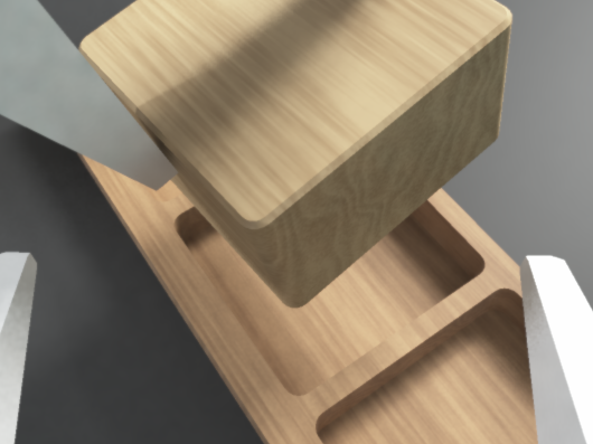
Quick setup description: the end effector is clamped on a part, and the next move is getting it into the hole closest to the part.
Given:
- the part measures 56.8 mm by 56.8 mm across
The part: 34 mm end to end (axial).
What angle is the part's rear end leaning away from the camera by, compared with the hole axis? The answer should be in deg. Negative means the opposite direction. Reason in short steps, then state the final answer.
If it were straight, the part would be seen about 38° from end-on
It's seen about 36° from end-on
Its rear end leans 38 - 36 = 2° toward the camera, so its bottom points away from the camera
So: -2
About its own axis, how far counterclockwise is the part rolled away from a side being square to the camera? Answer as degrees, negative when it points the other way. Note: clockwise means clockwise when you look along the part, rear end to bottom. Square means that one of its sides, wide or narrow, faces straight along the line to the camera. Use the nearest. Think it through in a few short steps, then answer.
Across its bottom, its midline runs from (212, 220) to (404, 66)
Square to the camera, that would run from (191, 176) to (435, 104)
So it's rolled about 27° counterclockwise
So: 27
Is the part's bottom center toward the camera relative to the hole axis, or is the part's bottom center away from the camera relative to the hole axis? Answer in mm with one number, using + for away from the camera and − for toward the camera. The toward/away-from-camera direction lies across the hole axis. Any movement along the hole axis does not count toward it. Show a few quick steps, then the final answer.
Bottom at (311, 140), hole at (324, 242)
Gap along the axis ≈ 32.4 mm
Pushed straight in, it lands at (314, 218)
Its miss has a component of 24.2 px away from the camera
Scale that way ≈ 3.4 px/mm
Offset = 24.2 / 3.4 = 7.1 mm
So: 7.1
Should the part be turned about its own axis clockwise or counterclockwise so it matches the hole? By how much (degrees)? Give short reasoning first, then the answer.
Across its bottom, its midline runs from (212, 220) to (404, 66)
Matched to the hole, that would run from (206, 213) to (411, 71)
So it's rolled about 5° counterclockwise
So: clockwise, 5°
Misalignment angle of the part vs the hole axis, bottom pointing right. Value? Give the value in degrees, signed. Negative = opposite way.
8
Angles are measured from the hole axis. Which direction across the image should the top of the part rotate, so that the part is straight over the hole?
Right
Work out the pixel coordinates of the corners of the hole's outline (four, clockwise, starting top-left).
(168, 220), (348, 117), (491, 266), (294, 402)
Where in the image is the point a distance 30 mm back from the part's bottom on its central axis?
(284, 45)
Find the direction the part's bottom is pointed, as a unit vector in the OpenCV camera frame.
[0.20, 0.49, 0.85]
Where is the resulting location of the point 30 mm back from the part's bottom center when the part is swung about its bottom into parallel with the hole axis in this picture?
(307, 37)
